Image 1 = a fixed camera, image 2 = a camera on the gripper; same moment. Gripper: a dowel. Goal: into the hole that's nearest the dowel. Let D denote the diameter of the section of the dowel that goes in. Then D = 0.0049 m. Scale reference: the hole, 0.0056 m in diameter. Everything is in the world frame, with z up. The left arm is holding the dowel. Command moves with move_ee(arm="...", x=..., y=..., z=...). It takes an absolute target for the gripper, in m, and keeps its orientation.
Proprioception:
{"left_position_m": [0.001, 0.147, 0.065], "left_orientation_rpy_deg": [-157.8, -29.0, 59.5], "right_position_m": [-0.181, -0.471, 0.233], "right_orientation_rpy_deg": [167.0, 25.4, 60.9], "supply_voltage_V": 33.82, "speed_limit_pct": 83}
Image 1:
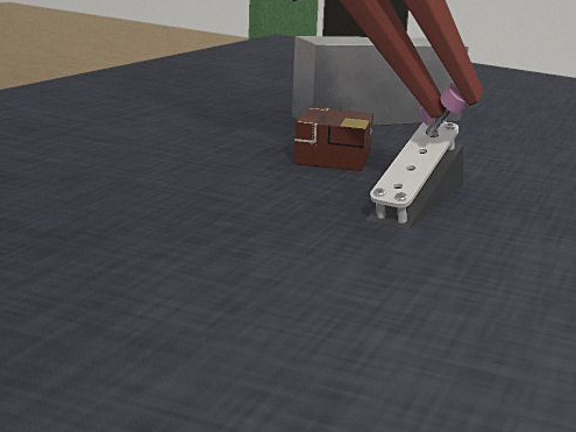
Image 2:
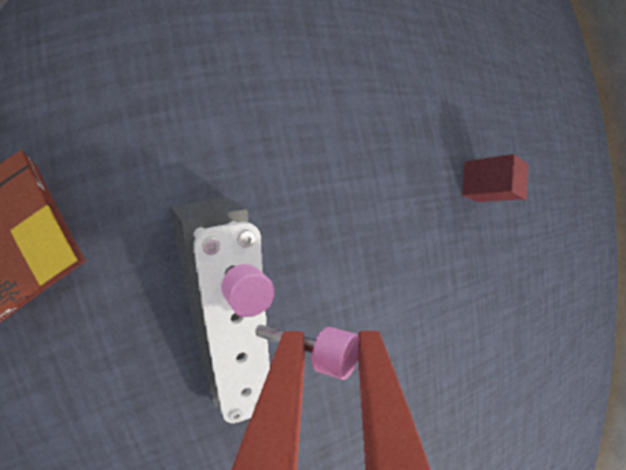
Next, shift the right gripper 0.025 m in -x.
move_ee(arm="right", x=-0.206, y=-0.471, z=0.233)
